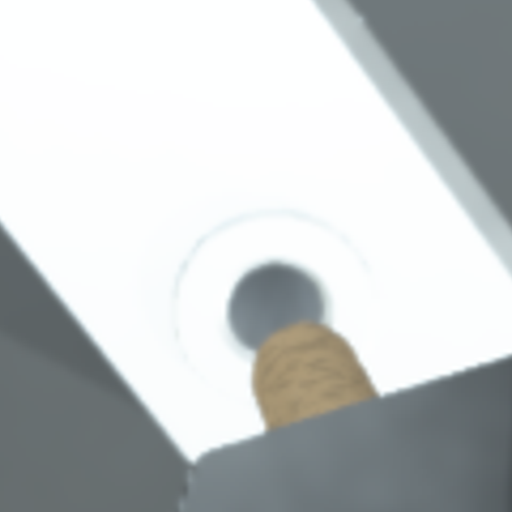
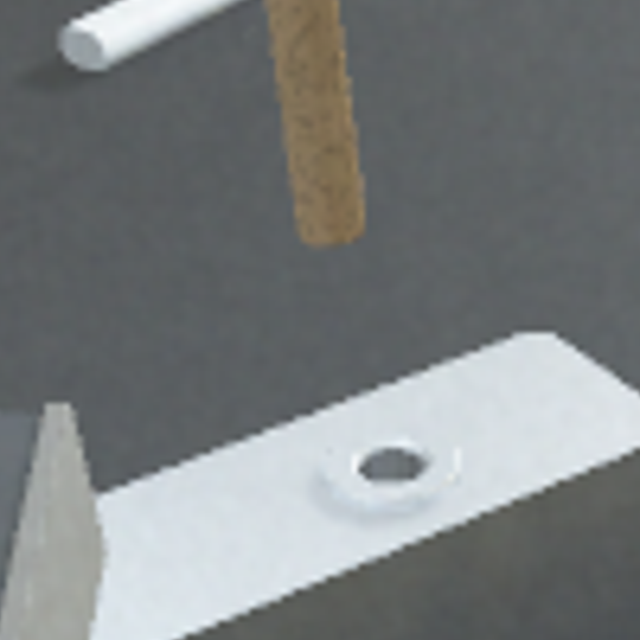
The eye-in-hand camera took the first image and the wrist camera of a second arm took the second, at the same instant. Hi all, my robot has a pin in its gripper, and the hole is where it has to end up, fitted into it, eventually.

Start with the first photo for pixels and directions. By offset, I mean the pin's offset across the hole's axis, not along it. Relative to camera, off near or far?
Near
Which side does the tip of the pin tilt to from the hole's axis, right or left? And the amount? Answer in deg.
5° left
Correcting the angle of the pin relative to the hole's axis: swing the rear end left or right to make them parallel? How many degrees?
5° left
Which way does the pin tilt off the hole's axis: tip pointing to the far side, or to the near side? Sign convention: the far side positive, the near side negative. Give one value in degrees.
4
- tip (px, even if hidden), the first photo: [305, 375]
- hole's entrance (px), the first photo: [275, 313]
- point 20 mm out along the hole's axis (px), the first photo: [283, 389]
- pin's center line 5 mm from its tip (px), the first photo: [313, 393]
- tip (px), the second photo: [332, 234]
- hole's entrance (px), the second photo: [391, 460]
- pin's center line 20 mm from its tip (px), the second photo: [313, 87]
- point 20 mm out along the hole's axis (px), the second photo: [385, 331]
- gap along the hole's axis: 33.7 mm
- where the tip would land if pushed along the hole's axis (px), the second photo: [346, 456]
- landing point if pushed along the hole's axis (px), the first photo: [288, 248]
